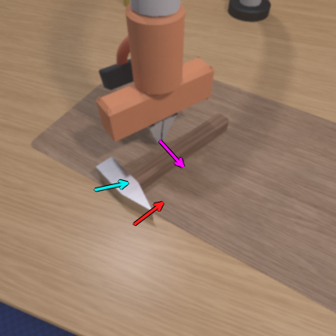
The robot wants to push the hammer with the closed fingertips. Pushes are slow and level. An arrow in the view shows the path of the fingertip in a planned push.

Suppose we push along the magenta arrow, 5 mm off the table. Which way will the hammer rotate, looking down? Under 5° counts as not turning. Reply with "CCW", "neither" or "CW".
CW
